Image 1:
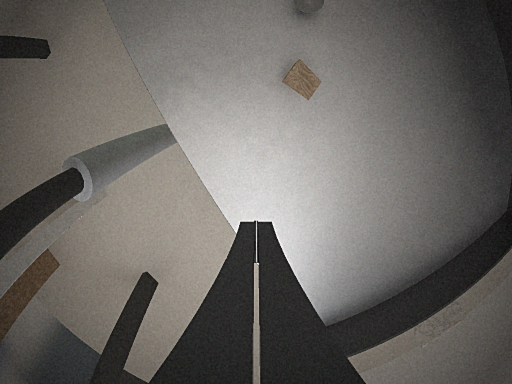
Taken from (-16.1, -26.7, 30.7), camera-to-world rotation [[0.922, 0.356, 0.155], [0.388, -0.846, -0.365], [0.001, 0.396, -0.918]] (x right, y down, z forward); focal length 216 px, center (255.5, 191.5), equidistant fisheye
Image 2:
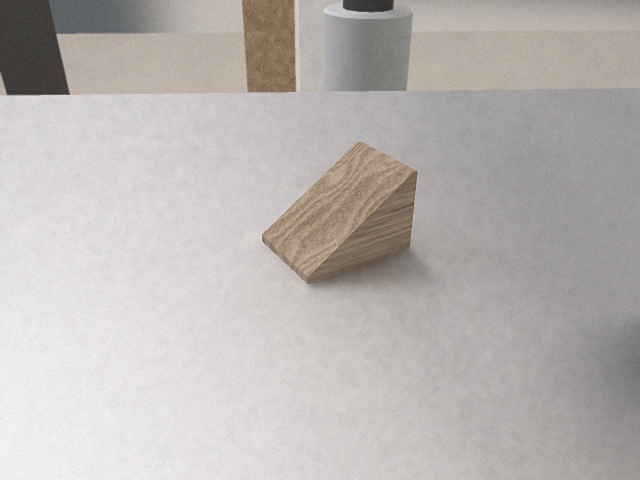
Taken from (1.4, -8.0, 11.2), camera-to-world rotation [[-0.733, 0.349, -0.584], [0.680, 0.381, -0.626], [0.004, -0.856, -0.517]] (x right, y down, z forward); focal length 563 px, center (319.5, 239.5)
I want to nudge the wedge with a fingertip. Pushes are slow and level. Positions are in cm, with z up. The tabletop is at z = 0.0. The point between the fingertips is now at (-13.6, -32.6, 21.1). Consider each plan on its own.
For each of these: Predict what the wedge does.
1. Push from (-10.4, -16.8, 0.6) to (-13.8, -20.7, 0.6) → It slides, and turns counterclockwise by about 40° (seen from above).
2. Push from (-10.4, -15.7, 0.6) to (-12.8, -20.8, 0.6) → It slides, and turns counterclockwise by about 35° (seen from above).
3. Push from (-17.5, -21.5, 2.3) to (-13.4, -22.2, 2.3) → It slides, and turns counterclockwise by about 30° (seen from above).
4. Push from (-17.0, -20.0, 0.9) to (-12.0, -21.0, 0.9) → It slides along with almost no turn.
